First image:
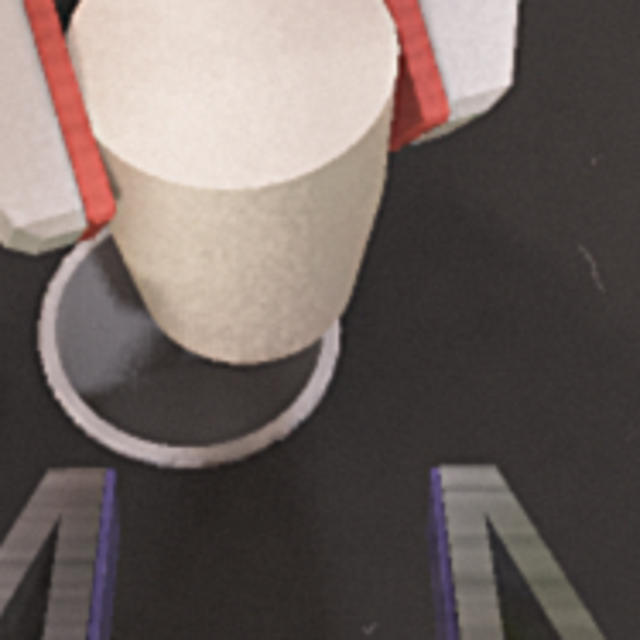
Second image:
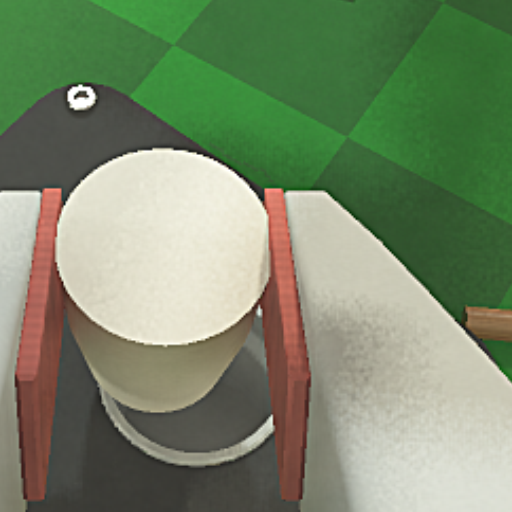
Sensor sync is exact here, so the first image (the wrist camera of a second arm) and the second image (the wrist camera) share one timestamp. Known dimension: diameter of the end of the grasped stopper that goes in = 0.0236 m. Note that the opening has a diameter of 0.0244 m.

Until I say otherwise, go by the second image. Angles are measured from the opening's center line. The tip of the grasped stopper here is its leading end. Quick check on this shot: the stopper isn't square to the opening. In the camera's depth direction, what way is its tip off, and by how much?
Away from the camera, 2.6°
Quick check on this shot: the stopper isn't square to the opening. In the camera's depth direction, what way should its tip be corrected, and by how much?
Toward the camera, 2.6°
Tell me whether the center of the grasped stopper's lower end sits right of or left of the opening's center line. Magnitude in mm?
5.4 mm left
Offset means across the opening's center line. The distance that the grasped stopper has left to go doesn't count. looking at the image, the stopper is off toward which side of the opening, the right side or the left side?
the left side
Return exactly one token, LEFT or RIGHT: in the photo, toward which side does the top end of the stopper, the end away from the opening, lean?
RIGHT
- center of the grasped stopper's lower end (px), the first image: (247, 269)
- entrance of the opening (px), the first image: (189, 326)
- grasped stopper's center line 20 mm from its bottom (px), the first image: (237, 132)
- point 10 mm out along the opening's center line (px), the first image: (187, 269)
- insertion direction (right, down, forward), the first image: [-0.04, 0.45, 0.89]
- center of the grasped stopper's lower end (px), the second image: (157, 344)
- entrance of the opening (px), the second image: (196, 368)
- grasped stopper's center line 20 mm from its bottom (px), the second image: (161, 281)
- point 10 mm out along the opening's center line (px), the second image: (197, 337)
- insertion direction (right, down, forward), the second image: [0.00, 0.55, 0.84]
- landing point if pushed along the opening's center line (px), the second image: (157, 367)
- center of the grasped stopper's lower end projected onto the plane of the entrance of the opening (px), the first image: (246, 310)
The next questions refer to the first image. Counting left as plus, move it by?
5.2 mm
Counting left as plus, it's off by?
-5.2 mm
